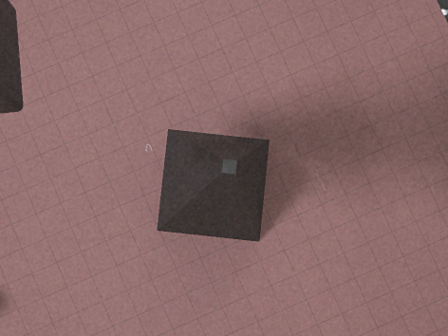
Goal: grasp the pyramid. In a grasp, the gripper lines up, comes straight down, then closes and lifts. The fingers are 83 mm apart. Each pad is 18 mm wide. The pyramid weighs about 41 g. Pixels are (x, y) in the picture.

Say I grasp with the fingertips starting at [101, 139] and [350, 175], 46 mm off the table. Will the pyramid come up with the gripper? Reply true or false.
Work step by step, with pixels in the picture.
Way in: clear.
The fingers overlap it by 22 mm from their tips.
Width at the pads: 15 mm
Once gripped, the pads press on it about 15° from head-on.
Weight: about 41 g
Center of mass: [216, 181], 3 mm horizontally from the middle of where it's gripped
The pads can hold that.
Answer: true
